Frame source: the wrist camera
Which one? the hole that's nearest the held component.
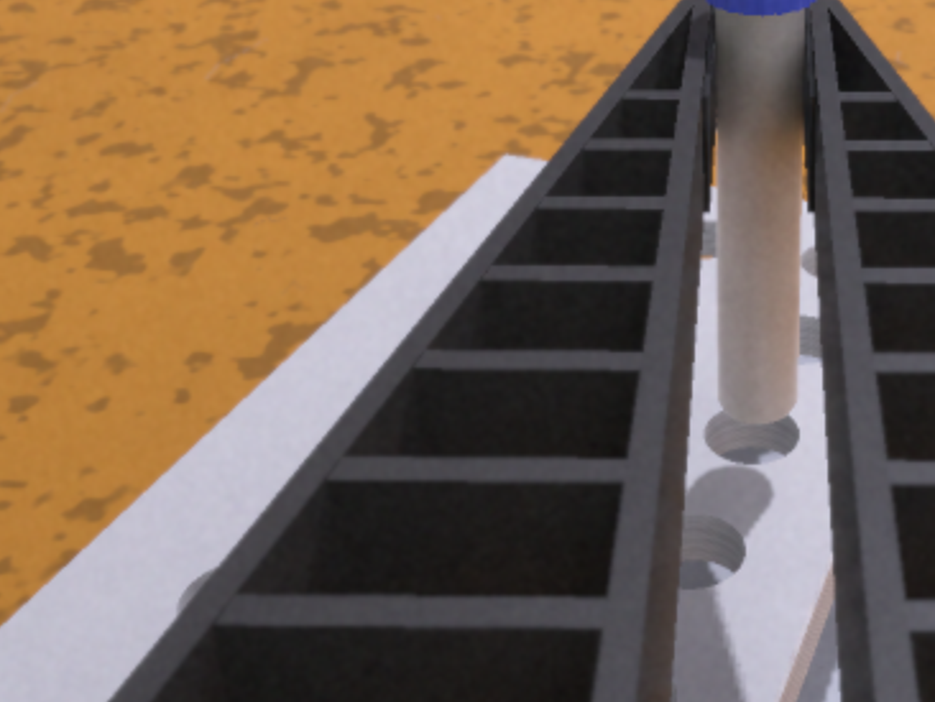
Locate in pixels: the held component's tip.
[757, 401]
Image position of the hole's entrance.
[751, 433]
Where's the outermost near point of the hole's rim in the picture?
[751, 464]
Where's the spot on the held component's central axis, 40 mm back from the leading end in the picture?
[759, 96]
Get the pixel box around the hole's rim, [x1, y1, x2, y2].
[703, 404, 799, 464]
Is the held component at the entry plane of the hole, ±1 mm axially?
No
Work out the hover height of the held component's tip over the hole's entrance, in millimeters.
8.6 mm
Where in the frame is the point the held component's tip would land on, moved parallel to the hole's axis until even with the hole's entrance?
[757, 461]
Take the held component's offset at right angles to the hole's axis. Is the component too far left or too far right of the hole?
right
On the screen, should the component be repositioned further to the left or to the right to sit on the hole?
It should be repositioned further to the left.
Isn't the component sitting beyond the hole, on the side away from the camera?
No
